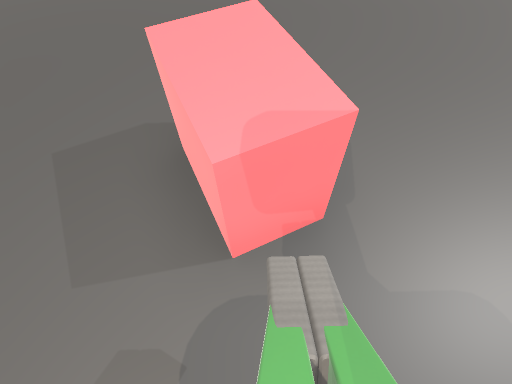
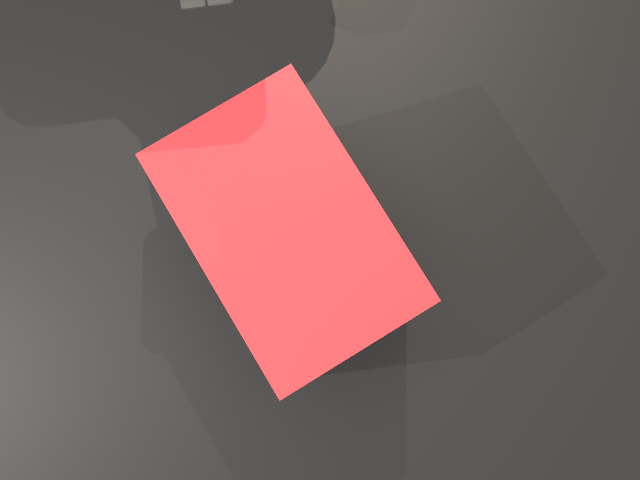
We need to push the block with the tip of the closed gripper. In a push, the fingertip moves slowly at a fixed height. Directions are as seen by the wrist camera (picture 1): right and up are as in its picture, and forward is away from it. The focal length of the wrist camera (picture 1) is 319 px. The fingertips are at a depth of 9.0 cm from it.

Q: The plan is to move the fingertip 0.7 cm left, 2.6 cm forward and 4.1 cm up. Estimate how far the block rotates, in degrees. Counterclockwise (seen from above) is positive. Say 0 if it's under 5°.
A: 0

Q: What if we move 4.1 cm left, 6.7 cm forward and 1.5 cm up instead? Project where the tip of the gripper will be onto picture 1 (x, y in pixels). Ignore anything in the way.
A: [196, 212]

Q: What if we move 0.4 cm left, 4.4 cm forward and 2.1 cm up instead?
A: [274, 200]

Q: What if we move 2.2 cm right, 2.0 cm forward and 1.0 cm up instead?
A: [351, 233]

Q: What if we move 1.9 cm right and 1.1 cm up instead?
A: [364, 238]
